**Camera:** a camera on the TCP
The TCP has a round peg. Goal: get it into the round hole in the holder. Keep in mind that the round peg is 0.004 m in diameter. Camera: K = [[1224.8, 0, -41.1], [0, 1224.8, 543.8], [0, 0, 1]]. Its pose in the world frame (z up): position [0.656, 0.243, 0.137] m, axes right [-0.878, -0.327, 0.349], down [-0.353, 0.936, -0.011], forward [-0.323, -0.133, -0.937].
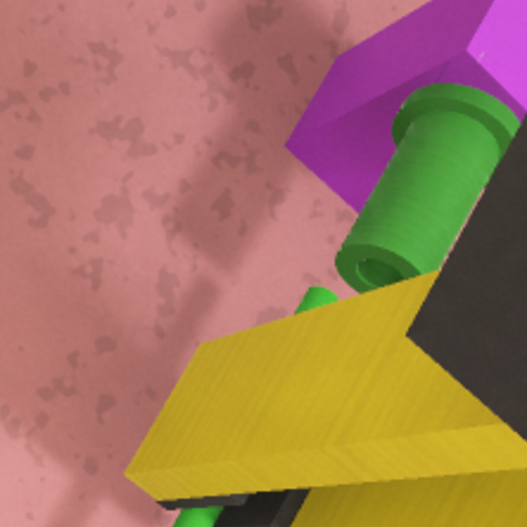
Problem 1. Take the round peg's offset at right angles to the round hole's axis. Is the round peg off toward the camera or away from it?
away
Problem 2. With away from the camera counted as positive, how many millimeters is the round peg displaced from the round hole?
7 mm
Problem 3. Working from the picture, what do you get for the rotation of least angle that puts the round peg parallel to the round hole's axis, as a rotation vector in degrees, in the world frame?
[0, 0, 0]
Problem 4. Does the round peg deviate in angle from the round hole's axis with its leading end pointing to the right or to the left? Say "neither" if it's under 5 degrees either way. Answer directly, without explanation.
neither
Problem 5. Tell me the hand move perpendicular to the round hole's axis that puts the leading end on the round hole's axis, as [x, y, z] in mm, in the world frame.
[-0.6, 0.1, 8.6]
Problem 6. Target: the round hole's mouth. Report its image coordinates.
(379, 275)
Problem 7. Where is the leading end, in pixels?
(323, 296)
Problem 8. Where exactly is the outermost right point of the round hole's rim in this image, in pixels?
(401, 286)
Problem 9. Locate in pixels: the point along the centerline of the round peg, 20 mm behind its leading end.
(245, 433)
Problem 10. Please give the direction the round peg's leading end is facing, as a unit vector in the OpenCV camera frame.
[0.51, -0.84, 0.20]
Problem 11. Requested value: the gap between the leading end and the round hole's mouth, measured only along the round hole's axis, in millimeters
1 mm
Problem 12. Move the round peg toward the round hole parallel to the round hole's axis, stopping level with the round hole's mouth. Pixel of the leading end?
(328, 288)
